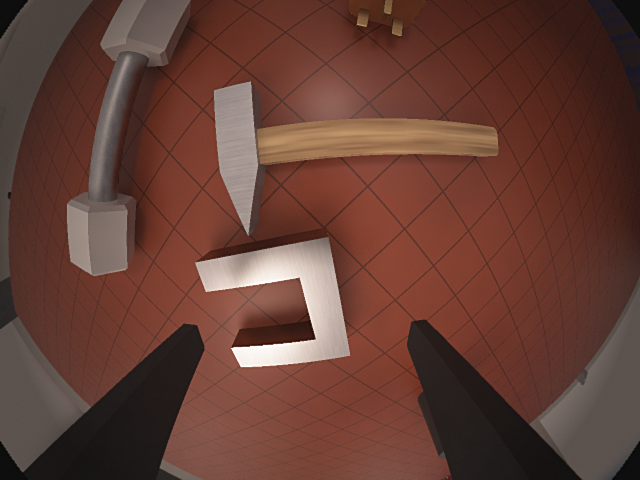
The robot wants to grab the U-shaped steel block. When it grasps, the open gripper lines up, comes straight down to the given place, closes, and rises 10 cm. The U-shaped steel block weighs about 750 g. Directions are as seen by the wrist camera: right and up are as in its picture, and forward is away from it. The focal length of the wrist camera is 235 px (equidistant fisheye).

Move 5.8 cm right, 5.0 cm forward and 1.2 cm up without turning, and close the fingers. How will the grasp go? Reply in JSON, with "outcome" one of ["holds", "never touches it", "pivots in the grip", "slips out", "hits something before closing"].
{"outcome": "hits something before closing"}

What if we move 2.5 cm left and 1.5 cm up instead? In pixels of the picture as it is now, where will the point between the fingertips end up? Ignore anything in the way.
[247, 309]

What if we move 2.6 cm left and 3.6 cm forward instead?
[263, 315]

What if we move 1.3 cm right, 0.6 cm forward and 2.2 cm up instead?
[328, 292]

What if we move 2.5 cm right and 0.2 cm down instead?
[355, 345]

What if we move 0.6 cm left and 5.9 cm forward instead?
[298, 306]

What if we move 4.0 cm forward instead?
[306, 315]

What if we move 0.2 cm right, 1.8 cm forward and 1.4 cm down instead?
[308, 349]

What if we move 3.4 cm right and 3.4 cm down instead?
[369, 395]
